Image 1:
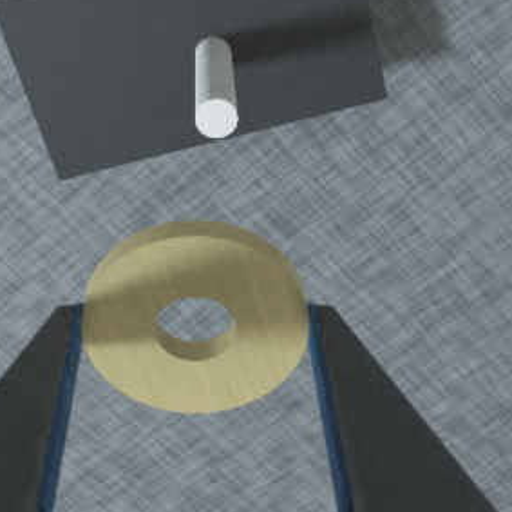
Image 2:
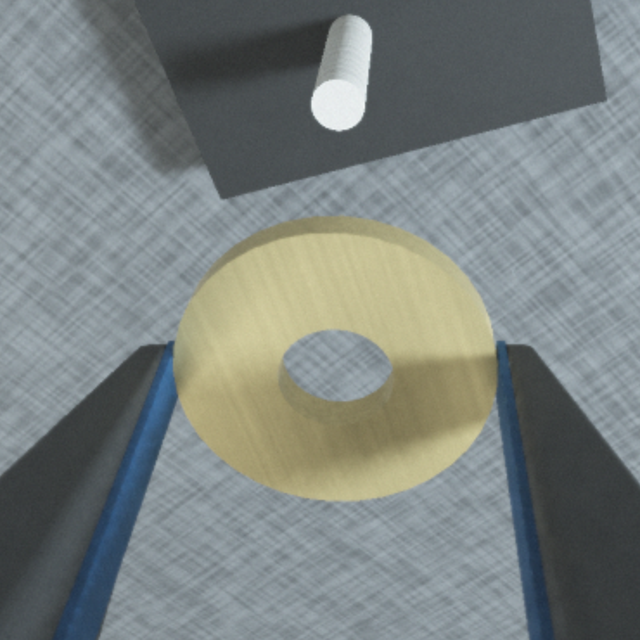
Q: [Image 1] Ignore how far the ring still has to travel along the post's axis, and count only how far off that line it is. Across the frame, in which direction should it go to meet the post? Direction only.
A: right
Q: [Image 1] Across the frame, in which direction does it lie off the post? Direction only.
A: left
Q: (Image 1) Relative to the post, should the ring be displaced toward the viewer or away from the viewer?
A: Away from the viewer
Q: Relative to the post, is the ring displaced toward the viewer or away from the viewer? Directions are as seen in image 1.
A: Toward the viewer
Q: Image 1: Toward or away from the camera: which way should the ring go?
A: Away from the camera
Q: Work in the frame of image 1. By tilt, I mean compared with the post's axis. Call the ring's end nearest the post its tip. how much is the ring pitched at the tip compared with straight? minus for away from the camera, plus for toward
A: +3.5°
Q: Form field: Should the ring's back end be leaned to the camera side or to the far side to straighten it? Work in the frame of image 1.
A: The back end should be leaned 3.5° to the camera side.
